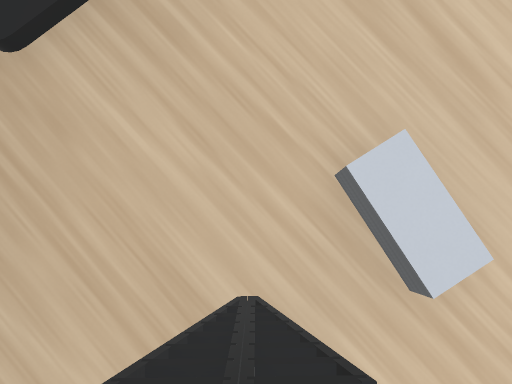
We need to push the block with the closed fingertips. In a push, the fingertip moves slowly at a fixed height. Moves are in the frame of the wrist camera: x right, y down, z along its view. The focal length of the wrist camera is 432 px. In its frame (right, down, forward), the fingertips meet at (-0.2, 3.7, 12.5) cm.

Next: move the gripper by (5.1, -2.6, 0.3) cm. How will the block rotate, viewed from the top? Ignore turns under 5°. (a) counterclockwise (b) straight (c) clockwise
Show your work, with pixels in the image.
The push goes from (248, 318) to (420, 229).
In the image, it goes mostly right.
The center of mass is at (407, 213). Projected to the push's height, it's at (412, 213).
The push's line passes below the center of mass.
Pushing right, below the center of mass, turns it counterclockwise.
Answer: a
